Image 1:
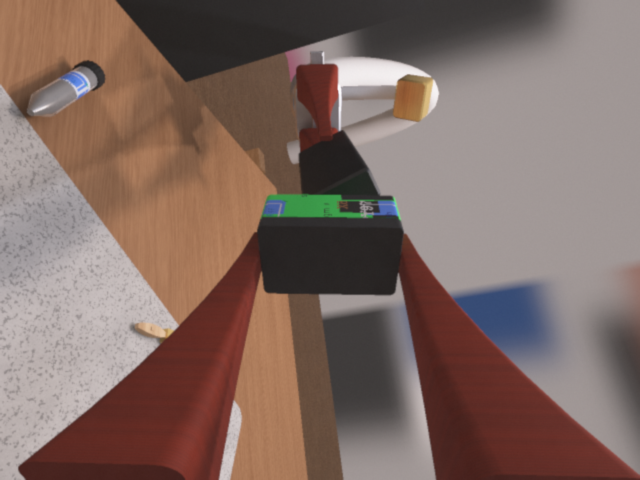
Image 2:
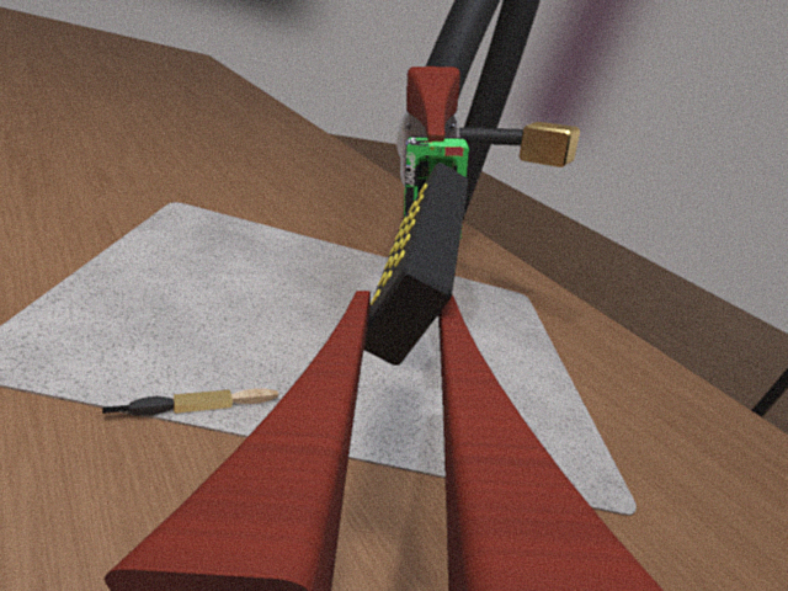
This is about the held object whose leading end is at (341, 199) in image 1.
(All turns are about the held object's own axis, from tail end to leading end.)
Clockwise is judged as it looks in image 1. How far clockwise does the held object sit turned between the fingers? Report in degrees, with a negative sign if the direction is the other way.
-26
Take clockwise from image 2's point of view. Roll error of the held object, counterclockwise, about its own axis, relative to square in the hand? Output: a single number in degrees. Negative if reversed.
-26
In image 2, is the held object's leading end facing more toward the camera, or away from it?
away
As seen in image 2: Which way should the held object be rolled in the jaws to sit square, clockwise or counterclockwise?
counterclockwise
